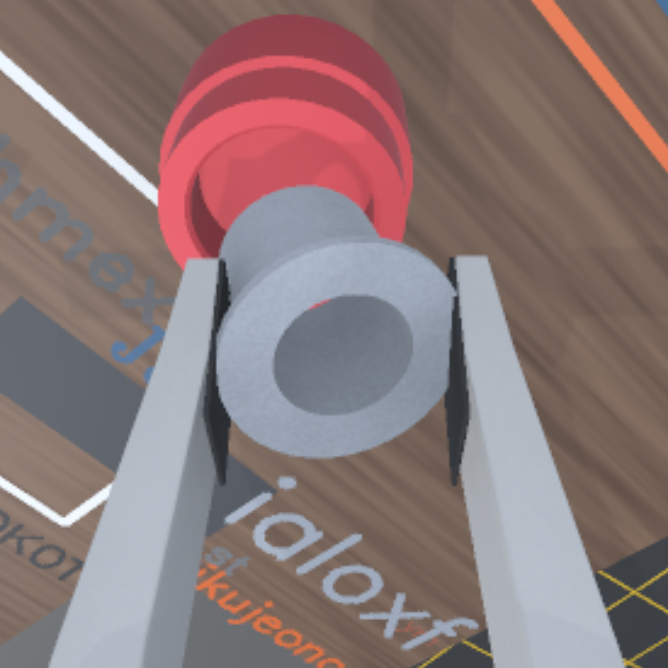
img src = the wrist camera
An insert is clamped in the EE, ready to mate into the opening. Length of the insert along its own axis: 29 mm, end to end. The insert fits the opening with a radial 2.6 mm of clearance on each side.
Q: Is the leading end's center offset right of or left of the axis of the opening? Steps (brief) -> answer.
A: Leading end at [298, 259], opening at [282, 215]
Gap along the axis ≈ 9.2 mm
Pushed straight in, it lands at [300, 231]
Its miss has a component of 20.0 px right
Scale that way ≈ 5.77 px/mm
Offset = 20.0 / 5.77 = 3.5 mm
Answer: Right
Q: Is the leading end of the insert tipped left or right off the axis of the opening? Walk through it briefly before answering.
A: Leading end at [298, 259]
20 mm back along its center line: [328, 323]
If it were straight, that would be at [292, 332]
The difference has a component of 34.6 px right
At about 6.76 px/mm, that's 34.6 / 6.76 = 5.1 mm
Its back end leans asin(5.1 / 20) = 15° that way, so its leading end points left
Answer: Left
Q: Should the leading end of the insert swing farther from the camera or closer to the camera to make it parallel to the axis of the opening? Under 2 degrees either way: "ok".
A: Closer
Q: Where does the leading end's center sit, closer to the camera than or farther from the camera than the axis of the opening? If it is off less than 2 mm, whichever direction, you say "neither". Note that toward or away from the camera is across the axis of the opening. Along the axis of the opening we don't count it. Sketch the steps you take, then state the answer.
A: Leading end at [298, 259], opening at [282, 215]
Gap along the axis ≈ 9.2 mm
Pushed straight in, it lands at [300, 231]
Its miss has a component of 14.0 px farther from the camera
Scale that way ≈ 4.99 px/mm
Offset = 14.0 / 4.99 = 2.8 mm
Answer: Farther
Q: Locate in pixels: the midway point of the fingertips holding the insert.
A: [337, 299]
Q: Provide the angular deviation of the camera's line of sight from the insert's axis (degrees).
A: 31 degrees
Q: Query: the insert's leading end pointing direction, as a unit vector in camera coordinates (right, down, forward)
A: [-0.25, -0.49, 0.83]
